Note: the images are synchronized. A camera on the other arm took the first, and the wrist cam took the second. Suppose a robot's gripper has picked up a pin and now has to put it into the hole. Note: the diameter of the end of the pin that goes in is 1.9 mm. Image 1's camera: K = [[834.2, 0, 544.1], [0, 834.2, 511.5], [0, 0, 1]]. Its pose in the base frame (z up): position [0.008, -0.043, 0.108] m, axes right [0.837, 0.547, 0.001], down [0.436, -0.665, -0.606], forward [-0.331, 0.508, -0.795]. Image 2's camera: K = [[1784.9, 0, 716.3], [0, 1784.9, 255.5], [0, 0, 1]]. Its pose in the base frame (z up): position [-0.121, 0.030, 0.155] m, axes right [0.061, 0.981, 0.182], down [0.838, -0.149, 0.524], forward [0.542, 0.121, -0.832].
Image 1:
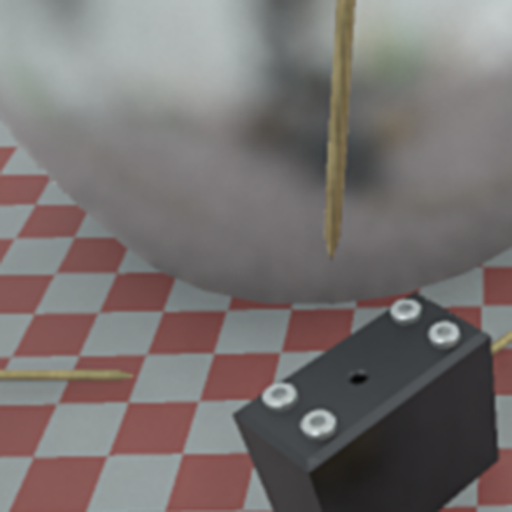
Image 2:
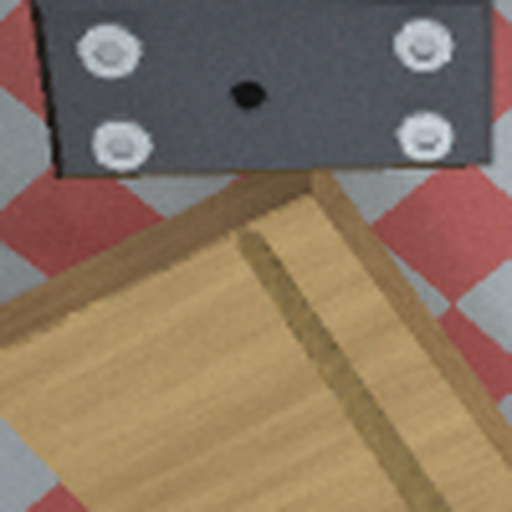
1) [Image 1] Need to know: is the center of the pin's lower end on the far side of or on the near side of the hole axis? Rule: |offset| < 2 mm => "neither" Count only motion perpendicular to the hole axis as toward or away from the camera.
neither

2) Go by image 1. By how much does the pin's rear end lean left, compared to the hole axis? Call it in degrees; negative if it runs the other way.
-16
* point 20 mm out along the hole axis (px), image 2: (237, 231)

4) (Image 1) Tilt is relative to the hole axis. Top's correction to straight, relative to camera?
12° toward the camera.
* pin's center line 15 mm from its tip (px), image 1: (338, 124)
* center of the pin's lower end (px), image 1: (331, 258)
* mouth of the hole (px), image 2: (248, 97)
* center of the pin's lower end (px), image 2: (239, 226)
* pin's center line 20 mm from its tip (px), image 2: (341, 378)
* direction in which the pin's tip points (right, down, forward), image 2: [-0.50, -0.47, 0.73]
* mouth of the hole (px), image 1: (358, 377)
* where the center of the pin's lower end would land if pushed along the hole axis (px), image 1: (359, 377)
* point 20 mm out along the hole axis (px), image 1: (328, 251)
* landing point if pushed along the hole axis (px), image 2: (249, 99)
